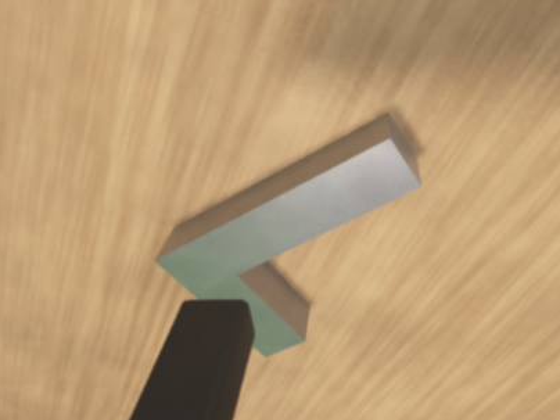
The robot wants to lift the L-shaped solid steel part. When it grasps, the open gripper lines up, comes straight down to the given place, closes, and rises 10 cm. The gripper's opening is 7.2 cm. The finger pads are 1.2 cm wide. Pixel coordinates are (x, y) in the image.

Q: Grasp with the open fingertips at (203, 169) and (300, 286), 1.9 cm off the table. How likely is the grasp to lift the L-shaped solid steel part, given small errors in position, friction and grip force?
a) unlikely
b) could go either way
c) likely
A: b
